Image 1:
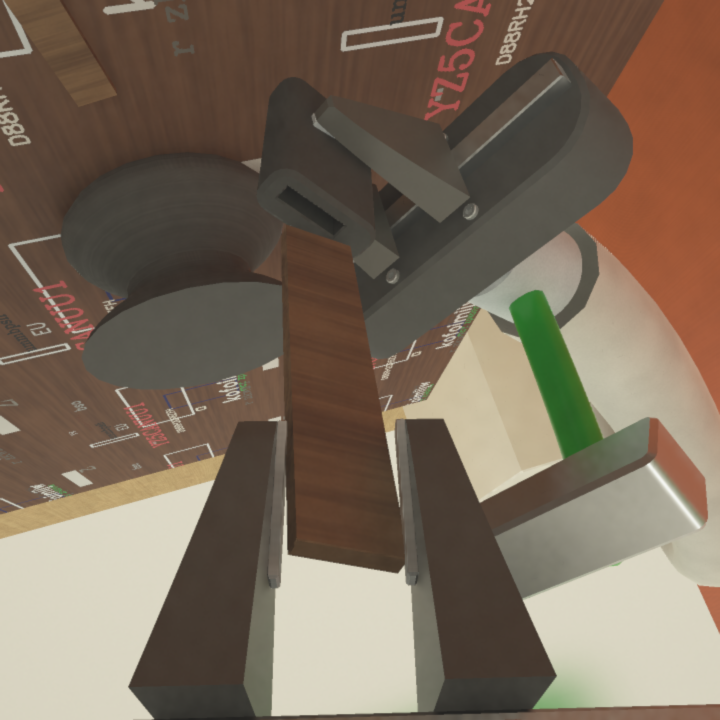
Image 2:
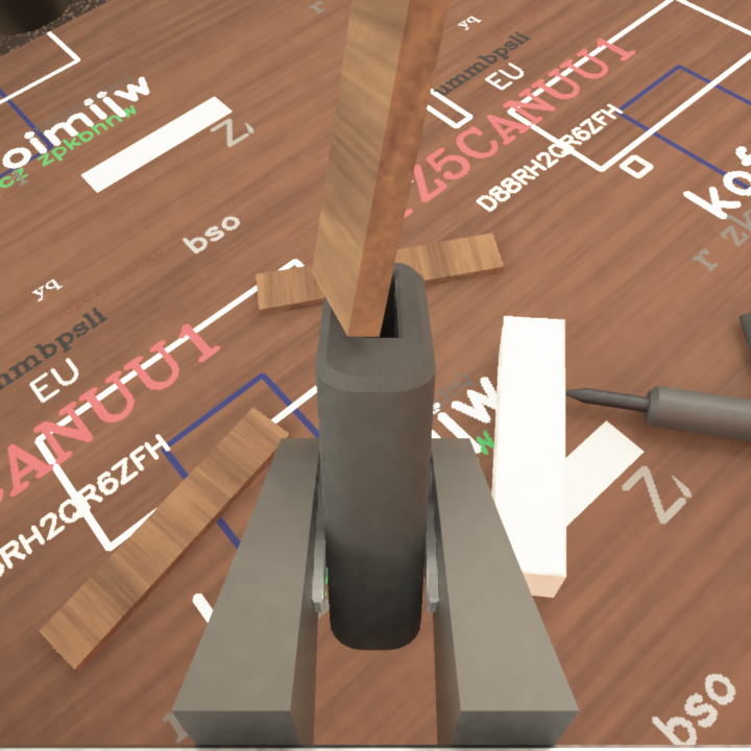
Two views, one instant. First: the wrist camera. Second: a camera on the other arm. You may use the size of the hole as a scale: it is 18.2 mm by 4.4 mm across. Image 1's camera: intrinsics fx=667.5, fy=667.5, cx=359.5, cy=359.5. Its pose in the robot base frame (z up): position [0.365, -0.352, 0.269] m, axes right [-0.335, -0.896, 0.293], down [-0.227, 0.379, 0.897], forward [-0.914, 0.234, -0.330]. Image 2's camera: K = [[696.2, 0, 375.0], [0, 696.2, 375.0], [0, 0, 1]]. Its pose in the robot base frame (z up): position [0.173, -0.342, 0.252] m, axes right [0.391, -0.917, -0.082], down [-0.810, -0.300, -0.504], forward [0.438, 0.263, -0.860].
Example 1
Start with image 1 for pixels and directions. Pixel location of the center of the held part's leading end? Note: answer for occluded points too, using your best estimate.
(315, 241)
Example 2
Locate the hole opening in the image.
(311, 212)
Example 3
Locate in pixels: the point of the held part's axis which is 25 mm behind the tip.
(321, 293)
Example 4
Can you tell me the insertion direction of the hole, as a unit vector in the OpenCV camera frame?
[-0.03, -0.75, 0.66]
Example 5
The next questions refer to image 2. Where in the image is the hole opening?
(380, 301)
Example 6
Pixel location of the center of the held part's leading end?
(342, 303)
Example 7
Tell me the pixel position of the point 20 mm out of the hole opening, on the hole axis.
(381, 150)
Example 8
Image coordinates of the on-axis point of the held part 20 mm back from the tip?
(371, 142)
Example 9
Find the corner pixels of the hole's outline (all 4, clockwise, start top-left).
(365, 271), (395, 271), (398, 335), (363, 335)
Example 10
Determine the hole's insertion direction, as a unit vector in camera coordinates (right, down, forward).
[0.00, 0.83, 0.56]
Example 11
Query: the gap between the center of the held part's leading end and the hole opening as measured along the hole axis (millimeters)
2.5 mm
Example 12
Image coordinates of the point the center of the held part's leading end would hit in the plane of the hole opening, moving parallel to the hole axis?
(343, 321)
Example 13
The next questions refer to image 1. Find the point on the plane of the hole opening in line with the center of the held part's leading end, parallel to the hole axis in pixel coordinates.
(316, 235)
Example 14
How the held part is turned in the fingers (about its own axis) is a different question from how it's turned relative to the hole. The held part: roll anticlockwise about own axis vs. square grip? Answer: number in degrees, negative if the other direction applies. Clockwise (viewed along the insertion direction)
-23.0
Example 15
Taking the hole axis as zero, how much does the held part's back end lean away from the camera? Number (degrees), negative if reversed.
-10.5
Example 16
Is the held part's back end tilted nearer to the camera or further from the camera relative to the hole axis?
nearer
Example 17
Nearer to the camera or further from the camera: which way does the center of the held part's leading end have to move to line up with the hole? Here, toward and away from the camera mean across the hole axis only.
nearer
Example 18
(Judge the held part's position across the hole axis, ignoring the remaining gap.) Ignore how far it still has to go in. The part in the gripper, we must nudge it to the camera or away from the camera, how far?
To the camera, 7.1 mm.
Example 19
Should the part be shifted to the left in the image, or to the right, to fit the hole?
It should be shifted to the left.
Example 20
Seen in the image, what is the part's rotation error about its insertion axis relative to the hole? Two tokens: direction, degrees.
anticlockwise 17.7
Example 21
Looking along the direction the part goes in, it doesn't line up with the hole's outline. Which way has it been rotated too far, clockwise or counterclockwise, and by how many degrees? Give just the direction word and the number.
counterclockwise 17.7
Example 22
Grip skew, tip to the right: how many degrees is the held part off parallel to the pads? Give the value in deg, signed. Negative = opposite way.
-4.1
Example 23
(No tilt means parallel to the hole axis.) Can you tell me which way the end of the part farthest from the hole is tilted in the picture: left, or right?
Right
